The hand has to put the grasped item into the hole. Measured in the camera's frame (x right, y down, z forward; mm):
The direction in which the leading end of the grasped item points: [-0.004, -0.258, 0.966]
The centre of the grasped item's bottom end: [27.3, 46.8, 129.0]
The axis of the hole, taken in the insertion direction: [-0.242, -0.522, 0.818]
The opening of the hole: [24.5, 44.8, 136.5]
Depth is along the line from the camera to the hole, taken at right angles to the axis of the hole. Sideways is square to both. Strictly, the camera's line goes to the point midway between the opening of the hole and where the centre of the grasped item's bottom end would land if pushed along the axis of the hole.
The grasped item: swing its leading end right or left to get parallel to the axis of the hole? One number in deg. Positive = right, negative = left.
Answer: -5
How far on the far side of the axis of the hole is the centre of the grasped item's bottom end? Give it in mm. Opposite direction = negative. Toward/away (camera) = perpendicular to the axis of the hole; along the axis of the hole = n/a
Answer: -1.8
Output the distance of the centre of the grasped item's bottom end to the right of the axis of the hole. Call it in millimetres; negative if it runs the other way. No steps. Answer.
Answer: +1.8
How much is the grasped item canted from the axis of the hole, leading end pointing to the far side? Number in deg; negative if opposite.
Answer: +22
